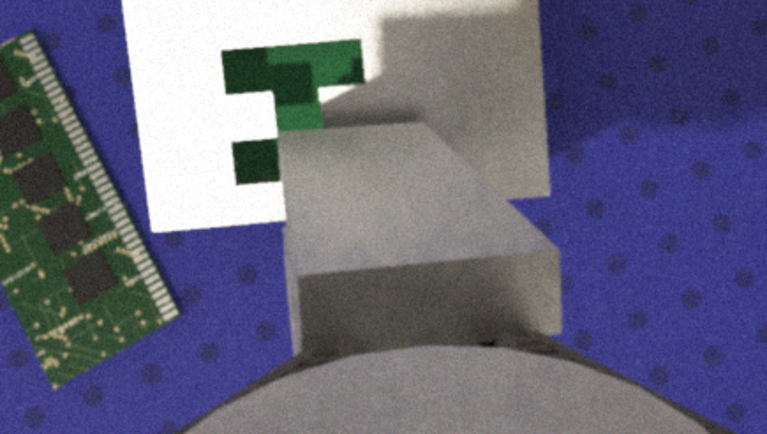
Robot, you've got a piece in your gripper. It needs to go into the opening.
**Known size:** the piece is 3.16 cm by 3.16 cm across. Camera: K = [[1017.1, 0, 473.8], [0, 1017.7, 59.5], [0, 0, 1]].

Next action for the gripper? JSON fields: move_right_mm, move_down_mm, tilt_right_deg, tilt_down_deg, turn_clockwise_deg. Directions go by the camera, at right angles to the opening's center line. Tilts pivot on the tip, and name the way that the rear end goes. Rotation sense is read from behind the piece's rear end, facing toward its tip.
{"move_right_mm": -13.1, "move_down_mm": -17.2, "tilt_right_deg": -9, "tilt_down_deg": 3, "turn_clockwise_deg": -3}
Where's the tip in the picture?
(354, 197)
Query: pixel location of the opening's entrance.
(297, 112)
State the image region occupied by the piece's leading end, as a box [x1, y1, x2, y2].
[277, 122, 428, 273]
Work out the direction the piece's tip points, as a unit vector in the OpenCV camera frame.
[-0.21, -0.09, 0.97]
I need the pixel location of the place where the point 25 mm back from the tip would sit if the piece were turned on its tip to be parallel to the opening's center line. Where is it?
(347, 234)
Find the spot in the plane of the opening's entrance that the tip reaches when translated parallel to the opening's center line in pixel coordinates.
(357, 185)
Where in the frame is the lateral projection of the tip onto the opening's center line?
(292, 122)
